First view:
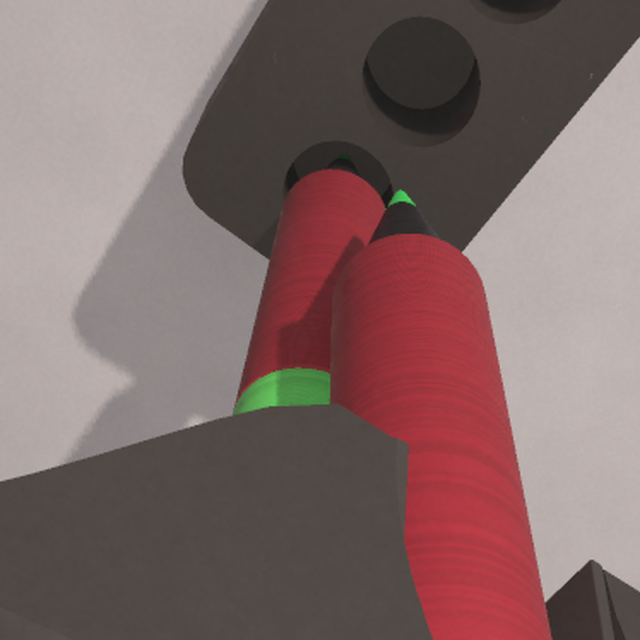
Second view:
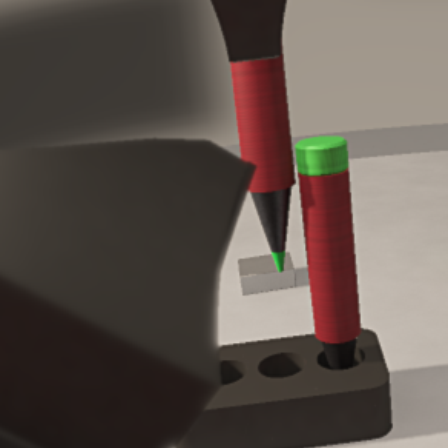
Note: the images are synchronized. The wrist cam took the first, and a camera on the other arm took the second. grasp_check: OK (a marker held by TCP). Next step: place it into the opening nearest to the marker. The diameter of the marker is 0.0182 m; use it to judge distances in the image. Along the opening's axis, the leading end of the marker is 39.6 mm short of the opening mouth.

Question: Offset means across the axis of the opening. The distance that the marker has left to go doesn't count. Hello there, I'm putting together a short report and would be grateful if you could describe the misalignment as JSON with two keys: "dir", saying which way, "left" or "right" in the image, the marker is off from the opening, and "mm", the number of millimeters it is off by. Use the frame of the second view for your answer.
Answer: {"dir": "right", "mm": 4.6}
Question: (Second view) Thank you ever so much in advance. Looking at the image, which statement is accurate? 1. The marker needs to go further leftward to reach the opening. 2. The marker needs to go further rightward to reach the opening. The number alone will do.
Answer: 1
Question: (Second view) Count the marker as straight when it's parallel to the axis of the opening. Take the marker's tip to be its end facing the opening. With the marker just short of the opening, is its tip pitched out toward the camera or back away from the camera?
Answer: Out toward the camera
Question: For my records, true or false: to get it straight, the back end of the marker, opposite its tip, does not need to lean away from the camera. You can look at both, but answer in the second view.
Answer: True
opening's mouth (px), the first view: [421, 84]
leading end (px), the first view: [400, 197]
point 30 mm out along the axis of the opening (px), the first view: [422, 146]
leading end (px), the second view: [281, 271]
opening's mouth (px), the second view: [281, 364]
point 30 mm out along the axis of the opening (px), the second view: [271, 296]
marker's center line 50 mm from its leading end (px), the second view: [265, 136]
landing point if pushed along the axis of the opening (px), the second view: [293, 363]
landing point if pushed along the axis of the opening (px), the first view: [402, 107]
